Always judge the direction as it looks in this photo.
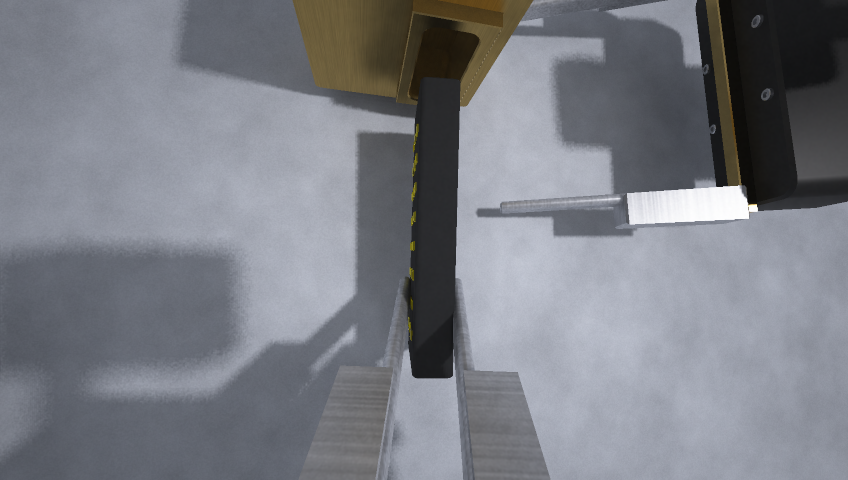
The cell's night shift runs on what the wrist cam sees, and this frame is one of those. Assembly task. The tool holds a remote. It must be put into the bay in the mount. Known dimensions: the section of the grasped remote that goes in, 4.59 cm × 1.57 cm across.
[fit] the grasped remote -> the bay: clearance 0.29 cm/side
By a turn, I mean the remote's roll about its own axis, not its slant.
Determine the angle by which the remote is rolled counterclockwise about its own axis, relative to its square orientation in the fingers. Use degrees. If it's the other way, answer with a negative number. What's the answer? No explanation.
-6

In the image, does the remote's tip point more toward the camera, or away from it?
Away
